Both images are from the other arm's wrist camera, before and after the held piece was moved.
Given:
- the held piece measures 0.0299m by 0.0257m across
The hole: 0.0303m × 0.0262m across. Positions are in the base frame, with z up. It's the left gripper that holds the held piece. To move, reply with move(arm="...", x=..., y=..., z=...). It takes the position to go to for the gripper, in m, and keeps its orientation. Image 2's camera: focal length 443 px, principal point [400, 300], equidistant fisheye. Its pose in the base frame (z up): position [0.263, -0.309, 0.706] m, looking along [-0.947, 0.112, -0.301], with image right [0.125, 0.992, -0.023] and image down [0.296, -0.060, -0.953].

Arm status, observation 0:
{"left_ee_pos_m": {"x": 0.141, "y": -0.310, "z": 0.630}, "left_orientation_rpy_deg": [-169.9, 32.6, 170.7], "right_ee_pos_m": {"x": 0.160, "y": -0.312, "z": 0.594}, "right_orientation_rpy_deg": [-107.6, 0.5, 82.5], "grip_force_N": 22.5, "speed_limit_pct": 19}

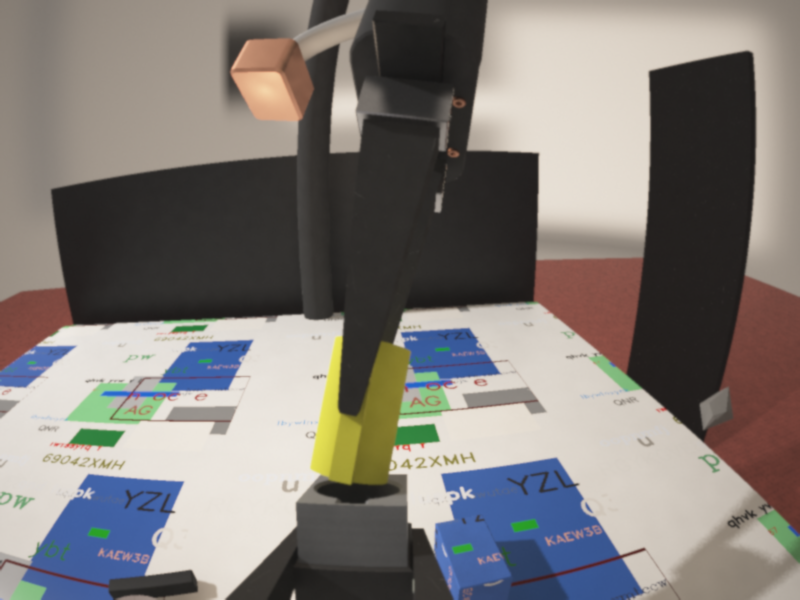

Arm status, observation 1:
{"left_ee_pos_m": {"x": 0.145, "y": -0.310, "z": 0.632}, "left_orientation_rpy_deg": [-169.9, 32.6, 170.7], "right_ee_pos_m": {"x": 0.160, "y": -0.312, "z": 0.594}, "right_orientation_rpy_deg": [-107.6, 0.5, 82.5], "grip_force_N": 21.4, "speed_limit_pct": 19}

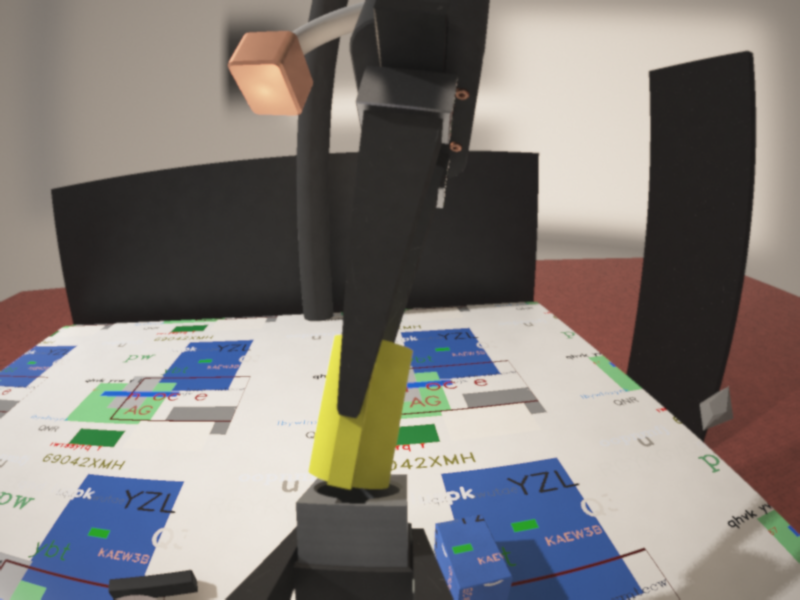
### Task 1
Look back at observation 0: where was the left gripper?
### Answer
{"x": 0.141, "y": -0.310, "z": 0.630}

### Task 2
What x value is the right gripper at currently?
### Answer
0.160
